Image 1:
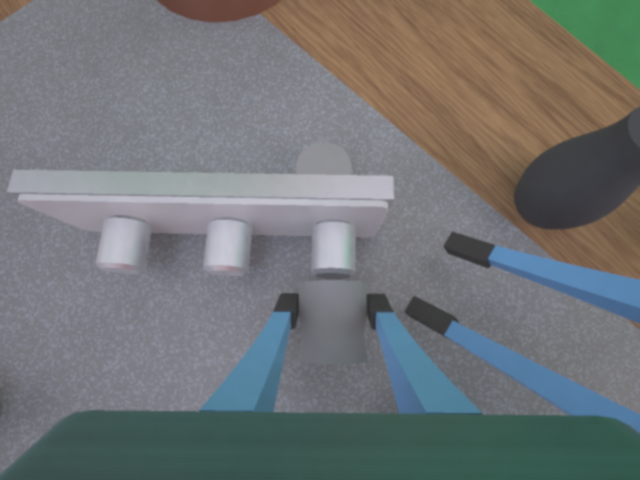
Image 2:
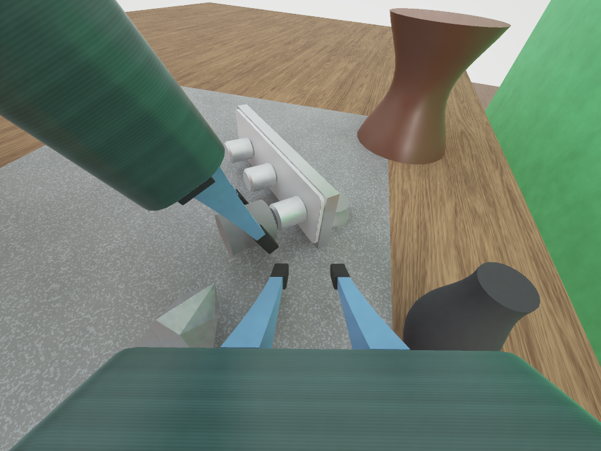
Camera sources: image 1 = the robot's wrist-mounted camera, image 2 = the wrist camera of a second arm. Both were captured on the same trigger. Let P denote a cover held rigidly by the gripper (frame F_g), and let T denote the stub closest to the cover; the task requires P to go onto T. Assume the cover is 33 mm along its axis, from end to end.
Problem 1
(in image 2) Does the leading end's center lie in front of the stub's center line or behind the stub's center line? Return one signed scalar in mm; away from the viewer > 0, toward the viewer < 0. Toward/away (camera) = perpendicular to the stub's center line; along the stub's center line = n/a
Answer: 0
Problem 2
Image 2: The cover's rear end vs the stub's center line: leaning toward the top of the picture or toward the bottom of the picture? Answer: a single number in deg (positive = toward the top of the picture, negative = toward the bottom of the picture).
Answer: -1
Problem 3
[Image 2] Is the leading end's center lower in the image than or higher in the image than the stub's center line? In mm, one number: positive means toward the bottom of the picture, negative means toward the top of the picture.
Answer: 0
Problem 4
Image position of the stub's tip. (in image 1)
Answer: (333, 275)
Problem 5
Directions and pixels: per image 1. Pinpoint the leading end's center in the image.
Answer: (332, 284)
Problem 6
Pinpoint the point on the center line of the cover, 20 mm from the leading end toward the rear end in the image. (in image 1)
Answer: (332, 329)
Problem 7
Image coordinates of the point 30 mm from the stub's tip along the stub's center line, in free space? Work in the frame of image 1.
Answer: (331, 343)
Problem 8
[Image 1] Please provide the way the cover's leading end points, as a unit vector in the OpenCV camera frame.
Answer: [0.01, -0.97, 0.25]
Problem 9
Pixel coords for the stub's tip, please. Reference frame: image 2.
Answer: (272, 218)
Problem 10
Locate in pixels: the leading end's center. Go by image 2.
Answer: (267, 219)
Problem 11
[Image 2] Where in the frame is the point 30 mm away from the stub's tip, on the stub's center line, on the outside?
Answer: (233, 232)
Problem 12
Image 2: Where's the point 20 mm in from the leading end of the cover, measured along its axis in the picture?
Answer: (242, 229)
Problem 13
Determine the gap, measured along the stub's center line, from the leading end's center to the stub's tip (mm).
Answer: 4
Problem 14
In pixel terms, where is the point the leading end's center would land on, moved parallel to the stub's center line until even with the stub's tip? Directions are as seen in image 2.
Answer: (272, 217)
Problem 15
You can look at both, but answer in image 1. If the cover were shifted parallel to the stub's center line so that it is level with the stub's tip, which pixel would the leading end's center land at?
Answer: (332, 275)
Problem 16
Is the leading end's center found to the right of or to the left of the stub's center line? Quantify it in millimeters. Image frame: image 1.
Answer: 0 mm
